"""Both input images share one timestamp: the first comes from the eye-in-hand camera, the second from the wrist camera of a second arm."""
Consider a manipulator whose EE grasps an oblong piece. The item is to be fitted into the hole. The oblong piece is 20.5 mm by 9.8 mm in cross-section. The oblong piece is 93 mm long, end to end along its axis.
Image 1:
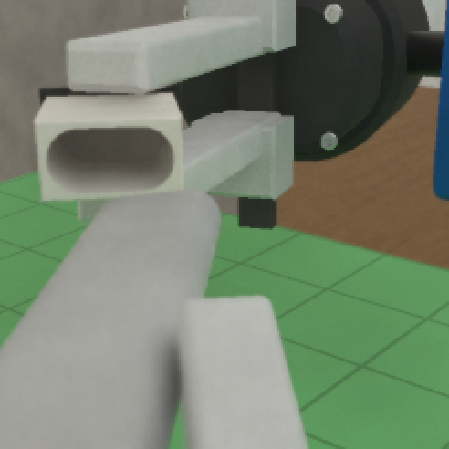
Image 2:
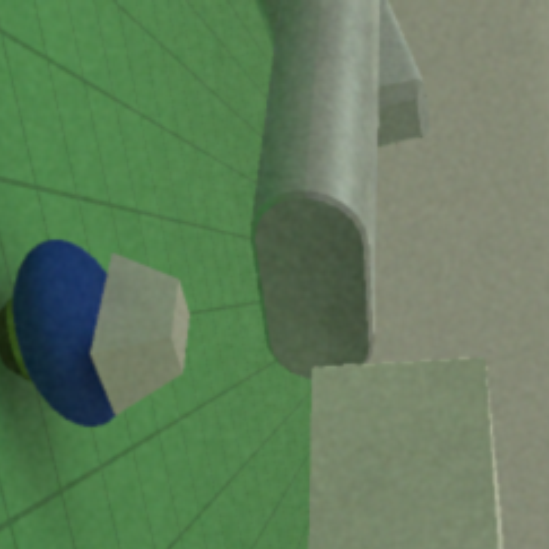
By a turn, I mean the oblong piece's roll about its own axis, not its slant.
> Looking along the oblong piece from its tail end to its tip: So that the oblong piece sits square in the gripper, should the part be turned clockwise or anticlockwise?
Clockwise
